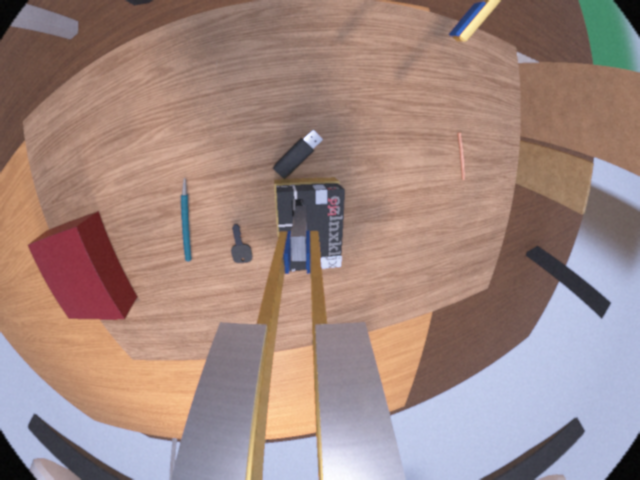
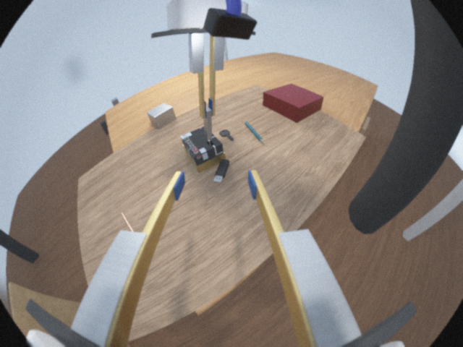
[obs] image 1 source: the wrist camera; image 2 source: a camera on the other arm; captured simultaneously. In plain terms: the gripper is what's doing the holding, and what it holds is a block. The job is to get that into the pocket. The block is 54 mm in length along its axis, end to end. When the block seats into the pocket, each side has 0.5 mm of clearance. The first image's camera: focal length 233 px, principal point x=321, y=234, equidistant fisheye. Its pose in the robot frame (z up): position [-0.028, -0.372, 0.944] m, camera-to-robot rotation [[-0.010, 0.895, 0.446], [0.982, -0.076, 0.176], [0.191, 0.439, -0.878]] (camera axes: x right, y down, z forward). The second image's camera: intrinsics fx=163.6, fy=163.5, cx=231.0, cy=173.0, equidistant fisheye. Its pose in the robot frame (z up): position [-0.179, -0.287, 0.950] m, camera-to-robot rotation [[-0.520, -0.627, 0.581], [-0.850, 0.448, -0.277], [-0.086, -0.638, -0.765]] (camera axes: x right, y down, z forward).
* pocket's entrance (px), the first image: x=297, y=208
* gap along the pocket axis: 0.0123 m
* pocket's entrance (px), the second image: x=210, y=143

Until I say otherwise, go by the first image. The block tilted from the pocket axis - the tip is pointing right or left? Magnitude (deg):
right, 7 degrees

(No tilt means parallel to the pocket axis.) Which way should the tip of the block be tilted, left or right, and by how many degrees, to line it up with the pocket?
Left, 7 degrees

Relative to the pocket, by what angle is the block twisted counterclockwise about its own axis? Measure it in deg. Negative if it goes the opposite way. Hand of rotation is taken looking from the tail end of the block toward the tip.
0
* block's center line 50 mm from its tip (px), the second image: x=207, y=111

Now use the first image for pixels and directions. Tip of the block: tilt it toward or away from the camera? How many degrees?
Toward, 4°
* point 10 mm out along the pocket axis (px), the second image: x=209, y=138
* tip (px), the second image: x=208, y=137
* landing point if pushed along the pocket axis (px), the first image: x=299, y=209
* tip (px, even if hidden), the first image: x=301, y=215
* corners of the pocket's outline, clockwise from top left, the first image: x=291, y=199, x=303, y=198, x=303, y=217, x=292, y=217
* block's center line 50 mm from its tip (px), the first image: x=298, y=246
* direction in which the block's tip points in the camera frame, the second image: [-0.06, 0.67, 0.74]

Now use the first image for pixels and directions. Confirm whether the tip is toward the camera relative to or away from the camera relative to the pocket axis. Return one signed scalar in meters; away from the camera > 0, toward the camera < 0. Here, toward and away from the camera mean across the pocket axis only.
0.0014

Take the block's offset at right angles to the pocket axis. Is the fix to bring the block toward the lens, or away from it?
Toward the lens, 1.4 mm.
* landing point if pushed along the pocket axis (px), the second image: x=209, y=143
